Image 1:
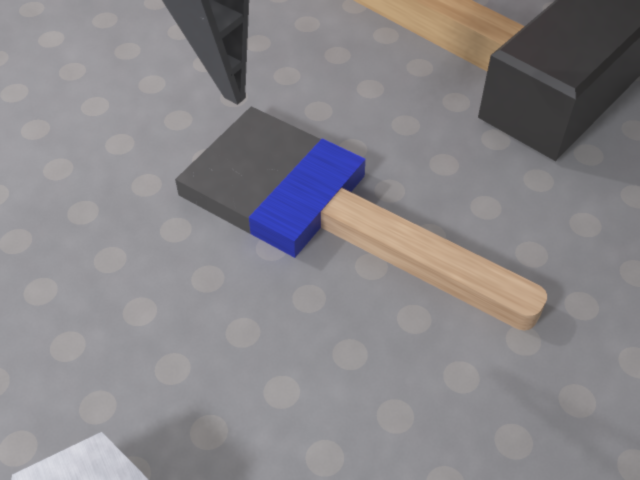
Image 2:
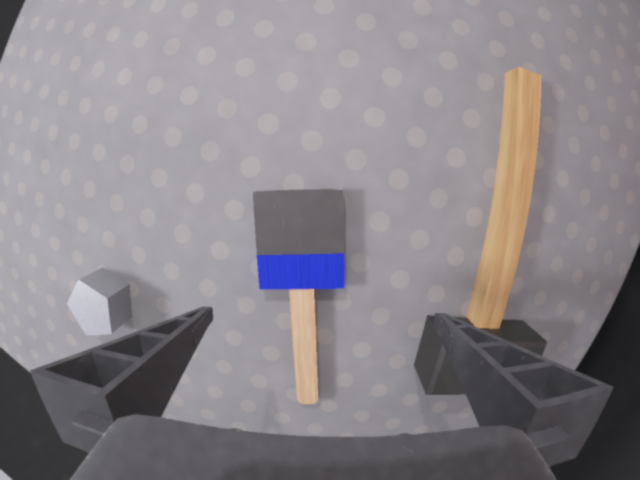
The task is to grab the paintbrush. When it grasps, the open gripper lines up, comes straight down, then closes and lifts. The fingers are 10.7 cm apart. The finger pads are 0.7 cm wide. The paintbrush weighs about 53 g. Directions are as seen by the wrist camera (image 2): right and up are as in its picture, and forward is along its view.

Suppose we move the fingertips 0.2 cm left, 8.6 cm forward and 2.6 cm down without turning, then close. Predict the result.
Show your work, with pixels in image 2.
Open fingertips: [248, 321] and [390, 325]
Their height above the table: 1.8 cm
Way in: clear.
Between the pads: nothing. They close 0.6 cm short of it.
Answer: The fingers miss it, and close on air.

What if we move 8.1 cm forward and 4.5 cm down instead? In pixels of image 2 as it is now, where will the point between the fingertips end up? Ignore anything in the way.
[322, 351]

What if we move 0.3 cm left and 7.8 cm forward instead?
[318, 292]

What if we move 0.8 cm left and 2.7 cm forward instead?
[307, 307]

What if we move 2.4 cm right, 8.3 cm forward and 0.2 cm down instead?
[355, 294]

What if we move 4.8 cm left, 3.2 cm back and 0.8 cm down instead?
[201, 353]

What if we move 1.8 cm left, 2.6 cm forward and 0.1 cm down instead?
[290, 308]

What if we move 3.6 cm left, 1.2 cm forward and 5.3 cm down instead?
[257, 404]

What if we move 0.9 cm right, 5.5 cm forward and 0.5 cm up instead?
[336, 289]
